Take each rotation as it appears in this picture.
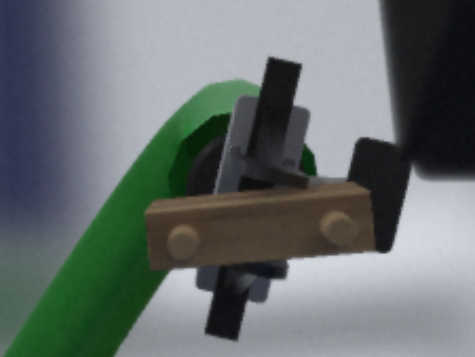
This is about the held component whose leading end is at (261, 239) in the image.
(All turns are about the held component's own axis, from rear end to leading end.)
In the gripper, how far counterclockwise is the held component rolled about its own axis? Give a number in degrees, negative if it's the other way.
18
